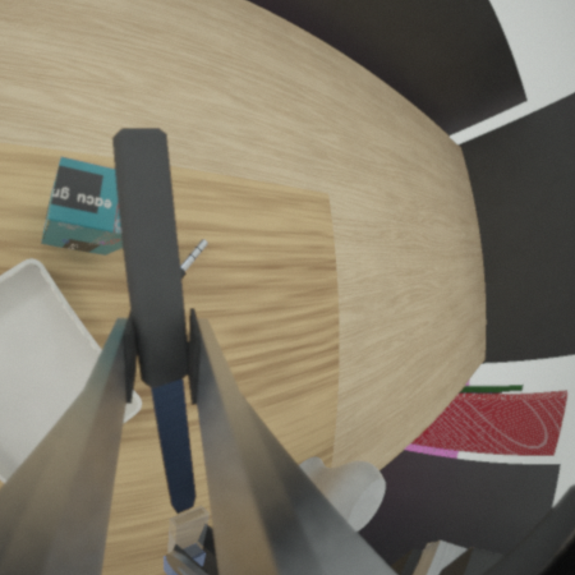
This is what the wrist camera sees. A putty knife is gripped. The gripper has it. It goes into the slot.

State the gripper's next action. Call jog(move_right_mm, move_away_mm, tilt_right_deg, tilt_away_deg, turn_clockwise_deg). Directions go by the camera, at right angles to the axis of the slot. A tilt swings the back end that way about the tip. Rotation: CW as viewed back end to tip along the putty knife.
jog(2.1, -1.1, 7, -2, -1)

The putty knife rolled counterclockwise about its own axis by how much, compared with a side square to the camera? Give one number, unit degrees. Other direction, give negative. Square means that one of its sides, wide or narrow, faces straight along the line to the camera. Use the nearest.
23

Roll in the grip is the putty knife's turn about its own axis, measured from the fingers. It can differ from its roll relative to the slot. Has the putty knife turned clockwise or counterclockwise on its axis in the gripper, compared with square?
Counterclockwise
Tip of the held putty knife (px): (185, 510)
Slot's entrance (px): (189, 516)
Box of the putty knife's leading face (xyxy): [176, 506, 193, 514]
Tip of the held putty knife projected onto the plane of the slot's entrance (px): (184, 514)
